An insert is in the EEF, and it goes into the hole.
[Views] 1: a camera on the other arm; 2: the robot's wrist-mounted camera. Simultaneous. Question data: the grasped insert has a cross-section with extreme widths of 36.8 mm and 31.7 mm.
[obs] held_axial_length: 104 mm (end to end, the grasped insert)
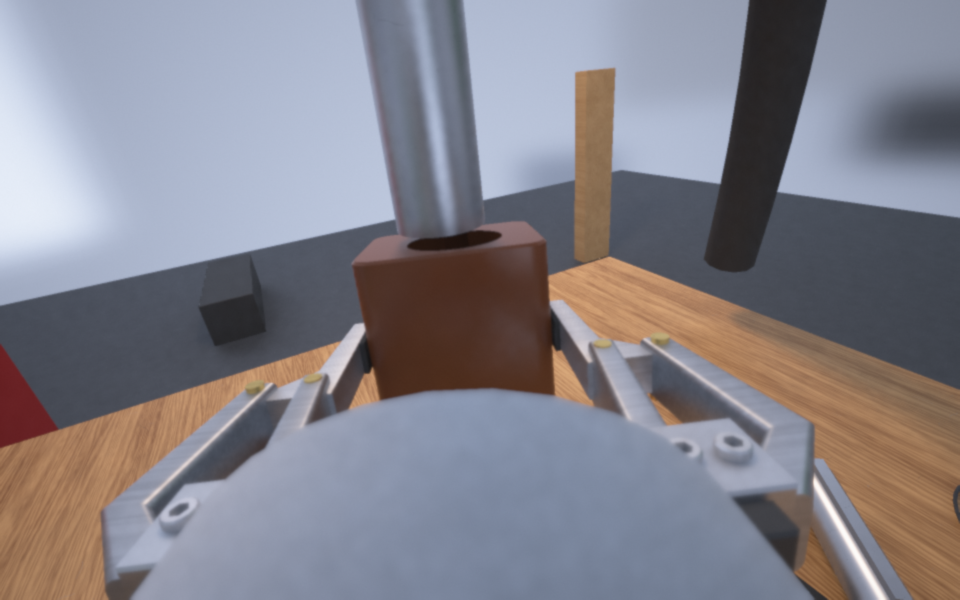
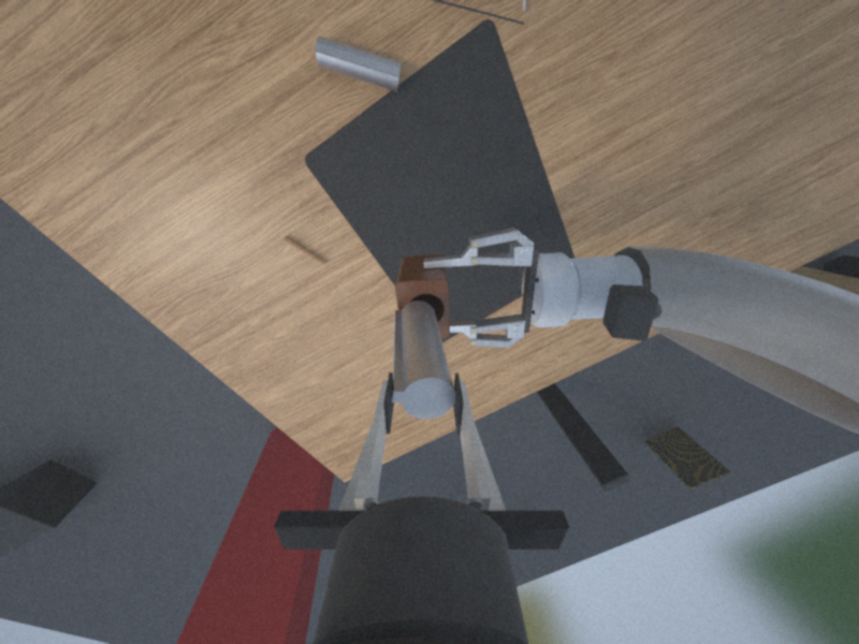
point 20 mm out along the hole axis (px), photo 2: (426, 320)
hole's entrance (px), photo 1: (454, 239)
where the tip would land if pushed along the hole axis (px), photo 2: (417, 314)
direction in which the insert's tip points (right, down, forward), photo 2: [-0.10, -0.46, 0.89]
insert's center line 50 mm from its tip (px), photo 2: (421, 347)
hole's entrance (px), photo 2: (426, 310)
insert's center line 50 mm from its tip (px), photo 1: (419, 70)

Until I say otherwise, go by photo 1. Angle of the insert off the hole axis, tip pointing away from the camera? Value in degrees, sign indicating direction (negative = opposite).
5

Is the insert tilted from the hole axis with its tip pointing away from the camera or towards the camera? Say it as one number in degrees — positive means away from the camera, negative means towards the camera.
5
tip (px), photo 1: (441, 225)
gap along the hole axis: 4.2 mm
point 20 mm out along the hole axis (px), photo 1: (447, 180)
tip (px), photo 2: (417, 316)

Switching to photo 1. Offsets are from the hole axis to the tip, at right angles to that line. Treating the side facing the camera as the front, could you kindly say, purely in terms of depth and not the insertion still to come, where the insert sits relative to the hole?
Behind it

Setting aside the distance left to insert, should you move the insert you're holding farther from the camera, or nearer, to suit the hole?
Nearer
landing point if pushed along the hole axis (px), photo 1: (442, 236)

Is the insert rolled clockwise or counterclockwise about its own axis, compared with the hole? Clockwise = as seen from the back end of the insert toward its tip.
clockwise

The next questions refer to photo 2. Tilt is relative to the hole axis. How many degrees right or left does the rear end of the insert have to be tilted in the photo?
5° left.

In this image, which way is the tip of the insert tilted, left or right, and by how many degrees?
Left, 5 degrees

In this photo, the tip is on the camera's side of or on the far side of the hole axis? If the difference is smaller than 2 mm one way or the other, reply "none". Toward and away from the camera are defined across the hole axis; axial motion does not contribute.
far side

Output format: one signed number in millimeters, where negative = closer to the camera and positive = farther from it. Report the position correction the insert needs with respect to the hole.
-5.1
